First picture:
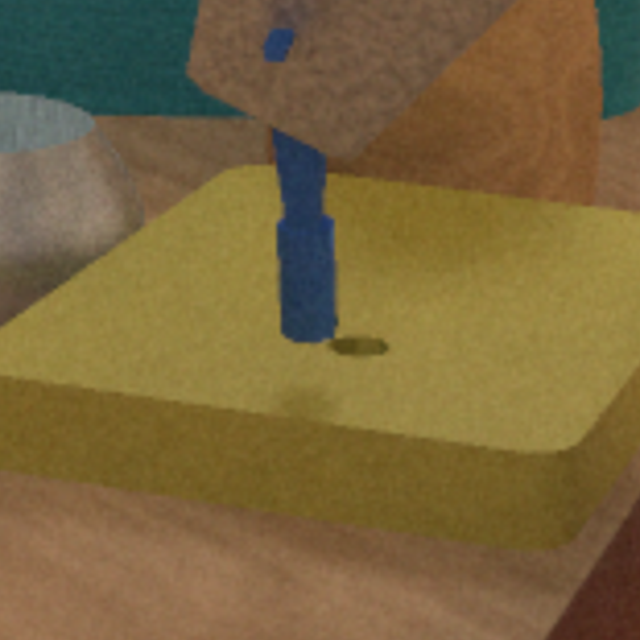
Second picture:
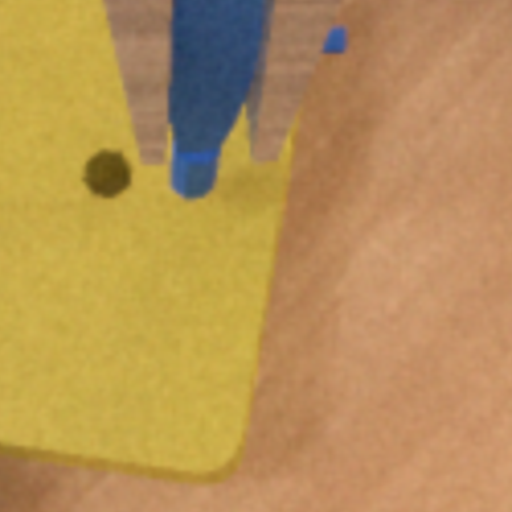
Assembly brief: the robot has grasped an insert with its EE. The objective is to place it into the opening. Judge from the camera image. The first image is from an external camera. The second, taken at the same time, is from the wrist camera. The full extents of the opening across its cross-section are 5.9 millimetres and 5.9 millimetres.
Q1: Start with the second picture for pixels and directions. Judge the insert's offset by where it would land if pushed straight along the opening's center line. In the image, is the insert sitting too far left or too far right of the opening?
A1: Right
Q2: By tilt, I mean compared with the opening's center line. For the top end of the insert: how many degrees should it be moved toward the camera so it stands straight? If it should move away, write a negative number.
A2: -4.2°
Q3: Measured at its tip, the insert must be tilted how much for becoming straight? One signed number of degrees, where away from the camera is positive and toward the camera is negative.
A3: -4.2°
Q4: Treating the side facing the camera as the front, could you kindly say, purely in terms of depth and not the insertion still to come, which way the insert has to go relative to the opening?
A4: Toward the back
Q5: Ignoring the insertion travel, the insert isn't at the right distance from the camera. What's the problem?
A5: It's too close to the camera.
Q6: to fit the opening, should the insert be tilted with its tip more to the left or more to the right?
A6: right
